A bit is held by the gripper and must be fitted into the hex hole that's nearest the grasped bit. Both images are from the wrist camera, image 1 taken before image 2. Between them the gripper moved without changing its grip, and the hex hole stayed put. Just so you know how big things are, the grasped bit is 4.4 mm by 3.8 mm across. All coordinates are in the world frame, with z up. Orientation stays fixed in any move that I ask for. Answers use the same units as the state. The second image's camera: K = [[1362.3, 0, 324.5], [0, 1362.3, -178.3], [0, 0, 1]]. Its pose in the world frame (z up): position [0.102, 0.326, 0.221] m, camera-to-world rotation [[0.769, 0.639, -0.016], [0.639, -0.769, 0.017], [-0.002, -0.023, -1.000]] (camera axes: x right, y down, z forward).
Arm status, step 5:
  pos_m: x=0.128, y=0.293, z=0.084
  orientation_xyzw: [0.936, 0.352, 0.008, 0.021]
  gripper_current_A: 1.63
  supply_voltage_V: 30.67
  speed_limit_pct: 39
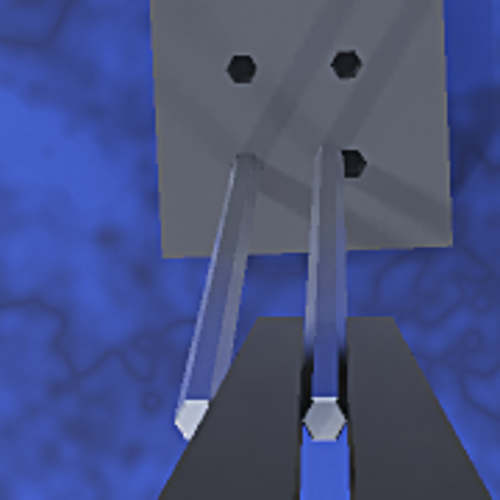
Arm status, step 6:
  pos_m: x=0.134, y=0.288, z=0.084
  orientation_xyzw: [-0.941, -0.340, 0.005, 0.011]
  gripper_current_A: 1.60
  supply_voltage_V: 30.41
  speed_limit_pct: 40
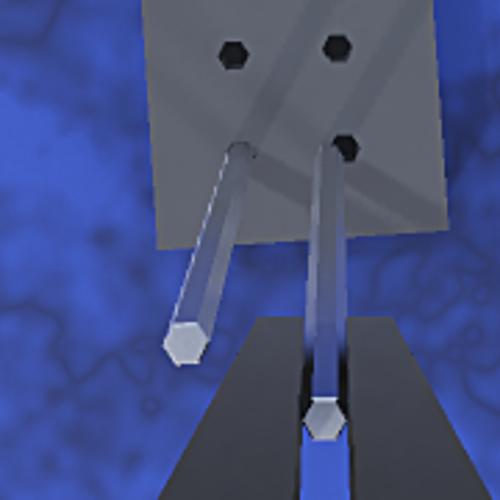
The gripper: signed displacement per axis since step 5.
x=0.006, y=-0.005, z=0.000
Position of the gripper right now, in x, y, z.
x=0.134, y=0.288, z=0.084
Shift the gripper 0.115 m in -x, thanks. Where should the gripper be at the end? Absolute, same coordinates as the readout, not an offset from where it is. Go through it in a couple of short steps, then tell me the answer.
Now at x=0.134, y=0.288, z=0.084
Move by x=-0.115, y=0.000, z=0.000
x: 0.134 - 0.115 = 0.019
y: 0.288 + 0.000 = 0.288
z: 0.084 + 0.000 = 0.084
Answer: x=0.019, y=0.288, z=0.084
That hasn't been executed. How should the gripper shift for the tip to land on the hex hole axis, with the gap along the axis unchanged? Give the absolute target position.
x=0.135, y=0.290, z=0.084
